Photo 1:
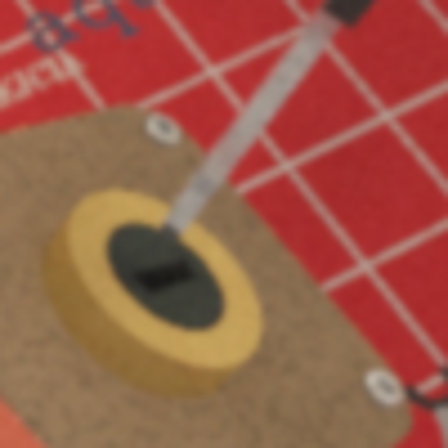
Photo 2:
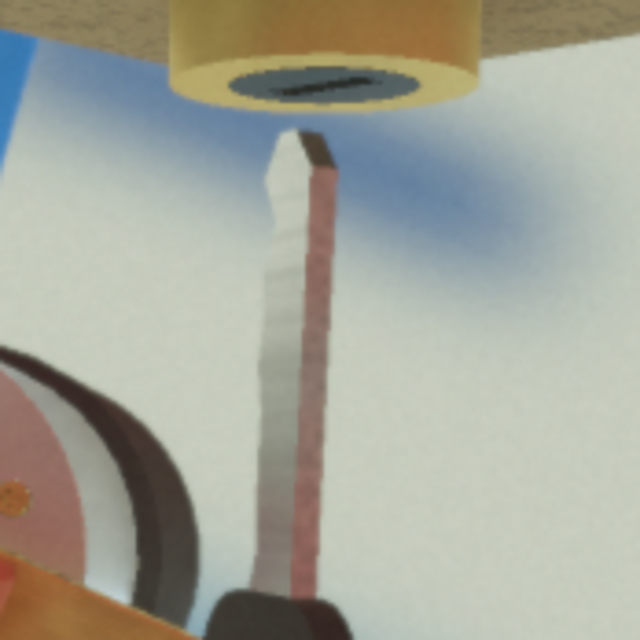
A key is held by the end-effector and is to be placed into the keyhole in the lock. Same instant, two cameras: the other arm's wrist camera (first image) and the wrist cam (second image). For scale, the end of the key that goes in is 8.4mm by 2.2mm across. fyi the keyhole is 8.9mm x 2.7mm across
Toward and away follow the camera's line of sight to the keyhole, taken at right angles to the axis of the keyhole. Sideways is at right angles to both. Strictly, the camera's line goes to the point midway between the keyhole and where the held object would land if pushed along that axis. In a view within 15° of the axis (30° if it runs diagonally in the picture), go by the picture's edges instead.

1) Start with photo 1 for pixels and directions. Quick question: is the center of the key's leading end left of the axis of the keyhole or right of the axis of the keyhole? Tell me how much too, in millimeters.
Left, 2.8 mm

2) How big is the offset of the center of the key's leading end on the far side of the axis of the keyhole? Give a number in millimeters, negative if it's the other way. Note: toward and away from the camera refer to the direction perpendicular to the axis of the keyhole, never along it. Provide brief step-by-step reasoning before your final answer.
Photo 1: tip at (169, 229), keyhole at (165, 276)
Photo 2: tip at (301, 133), keyhole at (324, 85)
Let g be the gap along the axis, d the offset away from photo 1's camera, and s the offset to the right in photo 1
s ≈ -2.8 mm
In photo 1 it looks 4.0 mm out along the axis: 0.82 g + 0.57 d = 4.0
In photo 2 it looks 3.3 mm out along the axis: 0.98 g - 0.15 d + 0.1 s = 3.3
Solving: g = 3.9 mm, d = 1.4 mm
Answer: 1.4

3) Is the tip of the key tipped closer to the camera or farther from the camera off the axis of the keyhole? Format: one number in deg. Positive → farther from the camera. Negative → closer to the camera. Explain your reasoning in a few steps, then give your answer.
If it were straight, the key would be seen about 56° from end-on
It's seen about 56° from end-on
Its tail end leans 56 - 56 = 0°
Answer: 0

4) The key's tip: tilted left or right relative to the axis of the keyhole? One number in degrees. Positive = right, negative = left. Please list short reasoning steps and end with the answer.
Tip at (169, 229)
30 mm back along its center line: (325, 22)
If it were straight, that would be at (338, 32)
The difference has a component of 16.2 px left
At about 10.79 px/mm, that's 16.2 / 10.79 = 1.5 mm
Its tail end leans asin(1.5 / 30) = 3° that way, so its tip points right
Answer: 3

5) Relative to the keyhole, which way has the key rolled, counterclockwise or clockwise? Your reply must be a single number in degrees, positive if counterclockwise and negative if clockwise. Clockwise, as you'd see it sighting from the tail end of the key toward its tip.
25
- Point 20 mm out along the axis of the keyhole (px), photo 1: (274, 151)
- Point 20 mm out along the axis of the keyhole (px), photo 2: (322, 357)
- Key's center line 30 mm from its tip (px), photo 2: (281, 543)
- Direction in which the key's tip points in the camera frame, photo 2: [0.05, -1.00, -0.07]
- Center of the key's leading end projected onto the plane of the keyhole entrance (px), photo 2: (301, 79)
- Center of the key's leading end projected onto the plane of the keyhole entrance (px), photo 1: (149, 252)

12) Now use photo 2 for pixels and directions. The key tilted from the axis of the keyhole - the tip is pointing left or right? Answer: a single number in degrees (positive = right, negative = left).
2
